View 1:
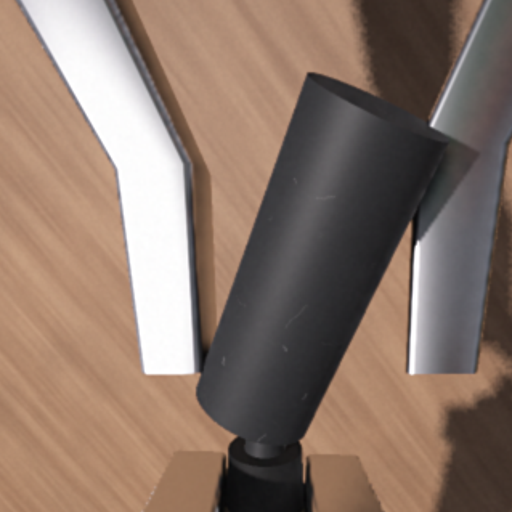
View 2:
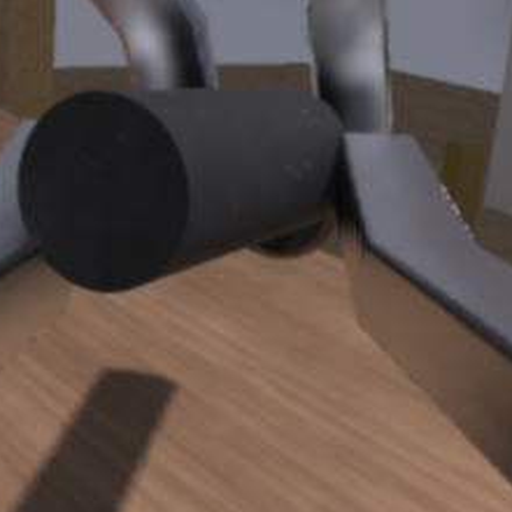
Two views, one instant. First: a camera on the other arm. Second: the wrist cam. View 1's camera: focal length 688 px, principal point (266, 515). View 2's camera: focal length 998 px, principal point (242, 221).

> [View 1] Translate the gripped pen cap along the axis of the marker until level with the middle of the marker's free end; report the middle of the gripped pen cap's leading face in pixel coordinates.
(252, 430)
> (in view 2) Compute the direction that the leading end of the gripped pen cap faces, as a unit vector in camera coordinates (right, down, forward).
[0.42, -0.13, 0.90]
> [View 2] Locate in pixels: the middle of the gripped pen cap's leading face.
(284, 158)
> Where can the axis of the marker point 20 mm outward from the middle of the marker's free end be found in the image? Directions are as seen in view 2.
(275, 243)
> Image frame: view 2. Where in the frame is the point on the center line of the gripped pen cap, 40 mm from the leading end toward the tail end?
(128, 187)
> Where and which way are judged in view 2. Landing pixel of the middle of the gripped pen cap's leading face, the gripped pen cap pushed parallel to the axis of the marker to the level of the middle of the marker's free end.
(285, 155)
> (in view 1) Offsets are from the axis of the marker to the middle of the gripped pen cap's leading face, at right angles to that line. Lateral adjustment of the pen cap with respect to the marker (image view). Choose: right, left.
Right
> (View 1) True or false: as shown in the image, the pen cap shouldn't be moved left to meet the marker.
True
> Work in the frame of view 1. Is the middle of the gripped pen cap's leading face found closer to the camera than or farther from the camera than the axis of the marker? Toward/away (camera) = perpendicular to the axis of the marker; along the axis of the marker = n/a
Closer
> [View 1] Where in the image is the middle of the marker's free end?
(265, 407)
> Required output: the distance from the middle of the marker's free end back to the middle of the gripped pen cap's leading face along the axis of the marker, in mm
4 mm
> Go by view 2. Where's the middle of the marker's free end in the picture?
(279, 217)
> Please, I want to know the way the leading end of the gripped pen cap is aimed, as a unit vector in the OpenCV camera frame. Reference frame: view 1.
[-0.35, 0.72, 0.60]
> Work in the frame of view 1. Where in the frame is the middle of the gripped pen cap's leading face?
(252, 409)
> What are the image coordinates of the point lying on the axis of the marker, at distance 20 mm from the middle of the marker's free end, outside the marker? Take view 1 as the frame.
(264, 292)
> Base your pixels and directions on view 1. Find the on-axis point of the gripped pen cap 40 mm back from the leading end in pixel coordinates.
(360, 151)
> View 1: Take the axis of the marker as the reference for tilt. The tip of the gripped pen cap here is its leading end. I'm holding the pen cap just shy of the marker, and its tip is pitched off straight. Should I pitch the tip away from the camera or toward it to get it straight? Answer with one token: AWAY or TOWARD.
TOWARD
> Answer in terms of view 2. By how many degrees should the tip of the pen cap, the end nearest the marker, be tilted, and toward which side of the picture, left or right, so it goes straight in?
21° to the left
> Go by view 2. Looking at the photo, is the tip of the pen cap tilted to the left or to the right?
To the right.
